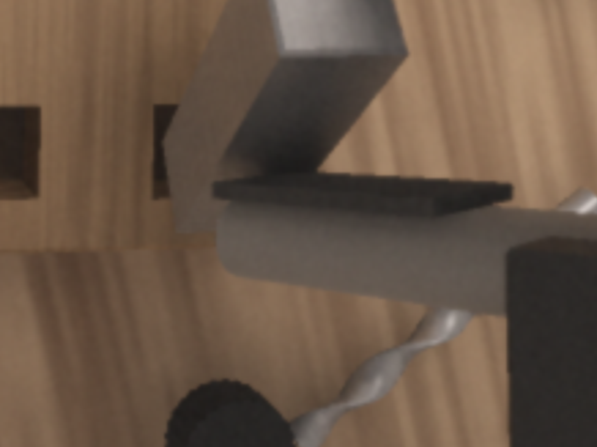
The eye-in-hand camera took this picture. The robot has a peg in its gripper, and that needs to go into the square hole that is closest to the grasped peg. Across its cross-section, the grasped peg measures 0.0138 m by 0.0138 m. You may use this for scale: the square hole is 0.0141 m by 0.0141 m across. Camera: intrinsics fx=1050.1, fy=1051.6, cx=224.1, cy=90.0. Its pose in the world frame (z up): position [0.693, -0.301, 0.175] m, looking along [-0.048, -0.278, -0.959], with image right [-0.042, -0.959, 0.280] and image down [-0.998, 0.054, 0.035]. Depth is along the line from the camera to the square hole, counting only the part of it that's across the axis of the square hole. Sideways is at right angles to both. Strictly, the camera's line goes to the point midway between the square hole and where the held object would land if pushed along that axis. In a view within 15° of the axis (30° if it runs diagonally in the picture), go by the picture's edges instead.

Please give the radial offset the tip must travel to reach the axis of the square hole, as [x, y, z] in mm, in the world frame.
[3.8, -0.2, 0.0]
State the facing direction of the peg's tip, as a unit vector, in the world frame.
[-0.50, 0.02, -0.87]
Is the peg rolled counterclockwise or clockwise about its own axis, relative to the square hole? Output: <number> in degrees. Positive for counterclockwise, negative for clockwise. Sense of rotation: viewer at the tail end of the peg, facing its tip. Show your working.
Across its tip, its midline runs from (172, 187) to (259, 182)
Matched to the square hole, that would run from (172, 186) to (259, 184)
So it's rolled about 2° counterclockwise
So: 2
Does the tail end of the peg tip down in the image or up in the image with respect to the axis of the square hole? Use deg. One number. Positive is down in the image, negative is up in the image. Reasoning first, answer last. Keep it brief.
Tip at (216, 185)
30 mm back along its center line: (277, 84)
If it were straight, that would be at (288, 217)
The difference has a component of 120.0 px up in the image
At about 8.72 px/mm, that's 120.0 / 8.72 = 13.8 mm
Its tail end leans asin(13.8 / 30) = 27° that way, so its tip points down in the image
So: -27
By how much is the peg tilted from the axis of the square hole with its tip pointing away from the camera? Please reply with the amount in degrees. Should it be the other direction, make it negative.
12
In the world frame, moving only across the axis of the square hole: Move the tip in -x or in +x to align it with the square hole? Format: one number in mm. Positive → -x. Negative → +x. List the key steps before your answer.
Move down in the image ≈ -3.6 mm, along [-0.91, 0.42, 0.00]
Move away from the camera ≈ -1.4 mm, along [-0.42, -0.91, 0.00]
x: -3.6 × -0.91 + -1.4 × -0.42 = 3.9 mm
So: -3.9
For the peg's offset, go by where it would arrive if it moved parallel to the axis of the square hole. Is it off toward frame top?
No
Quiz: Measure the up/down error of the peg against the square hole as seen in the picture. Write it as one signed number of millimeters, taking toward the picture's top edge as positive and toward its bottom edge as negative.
-3.6 mm
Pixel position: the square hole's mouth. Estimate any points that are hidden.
(198, 151)
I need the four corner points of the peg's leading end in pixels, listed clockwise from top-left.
(166, 146), (251, 142), (267, 225), (178, 231)
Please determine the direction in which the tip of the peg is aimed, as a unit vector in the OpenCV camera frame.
[-0.24, 0.47, 0.85]
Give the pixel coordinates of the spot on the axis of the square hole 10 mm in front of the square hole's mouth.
(217, 158)
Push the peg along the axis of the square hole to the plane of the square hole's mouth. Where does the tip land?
(198, 177)
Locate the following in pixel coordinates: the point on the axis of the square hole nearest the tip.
(216, 158)
